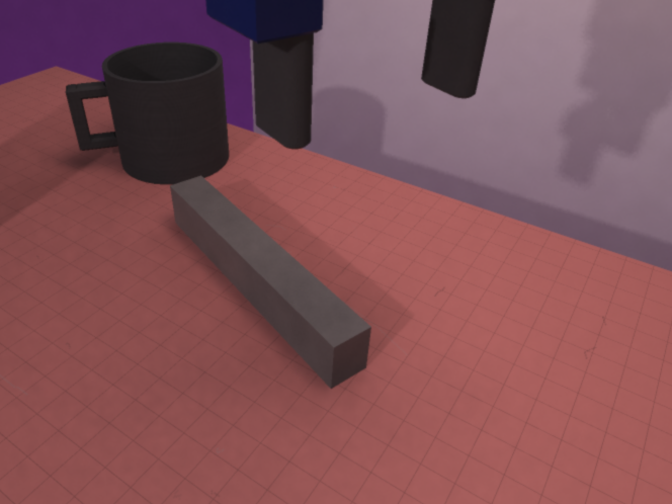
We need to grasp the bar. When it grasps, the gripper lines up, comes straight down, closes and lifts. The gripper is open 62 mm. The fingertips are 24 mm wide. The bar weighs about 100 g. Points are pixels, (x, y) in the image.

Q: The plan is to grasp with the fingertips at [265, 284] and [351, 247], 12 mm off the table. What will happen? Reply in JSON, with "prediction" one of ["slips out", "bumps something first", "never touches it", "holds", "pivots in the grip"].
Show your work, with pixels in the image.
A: Way in: a finger hits the bar at [255, 254].
Answer: {"prediction": "bumps something first"}
